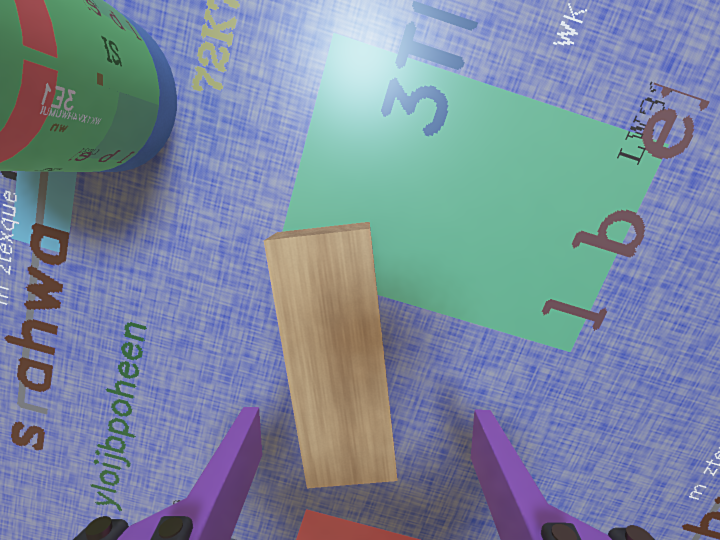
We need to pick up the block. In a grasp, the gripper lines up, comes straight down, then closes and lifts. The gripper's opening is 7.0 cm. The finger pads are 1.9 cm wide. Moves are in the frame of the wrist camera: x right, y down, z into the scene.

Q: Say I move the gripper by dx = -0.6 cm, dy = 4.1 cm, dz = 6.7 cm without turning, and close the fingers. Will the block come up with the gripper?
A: Yes.
